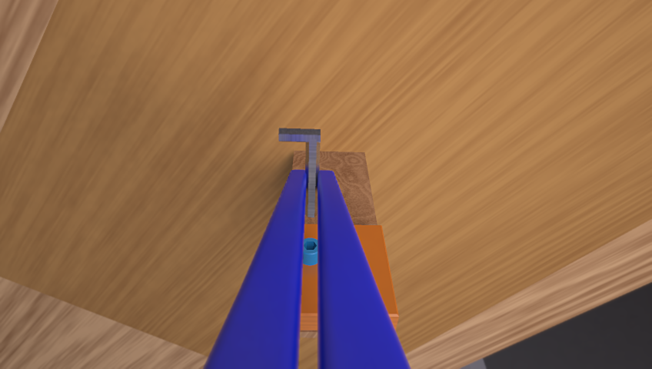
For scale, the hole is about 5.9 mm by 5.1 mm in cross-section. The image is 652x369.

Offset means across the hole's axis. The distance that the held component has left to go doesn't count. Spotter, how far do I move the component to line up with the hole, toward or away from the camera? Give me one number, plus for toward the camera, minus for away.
-4.2 mm

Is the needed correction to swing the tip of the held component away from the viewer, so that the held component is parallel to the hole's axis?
Yes

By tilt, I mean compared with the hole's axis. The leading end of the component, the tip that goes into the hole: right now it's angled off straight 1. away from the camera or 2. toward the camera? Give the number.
2

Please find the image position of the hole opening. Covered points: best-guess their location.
(310, 245)

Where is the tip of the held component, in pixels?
(311, 214)

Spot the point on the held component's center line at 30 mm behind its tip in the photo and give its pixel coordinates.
(312, 144)

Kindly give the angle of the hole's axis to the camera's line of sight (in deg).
44 deg

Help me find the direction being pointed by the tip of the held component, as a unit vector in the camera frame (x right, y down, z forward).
[-0.04, 0.86, 0.51]

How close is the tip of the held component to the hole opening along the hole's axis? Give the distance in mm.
21.6 mm

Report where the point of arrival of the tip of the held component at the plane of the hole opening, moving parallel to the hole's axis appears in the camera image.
(310, 252)

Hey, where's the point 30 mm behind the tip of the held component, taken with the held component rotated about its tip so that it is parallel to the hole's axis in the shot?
(312, 149)

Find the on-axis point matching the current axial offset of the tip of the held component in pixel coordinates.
(310, 207)
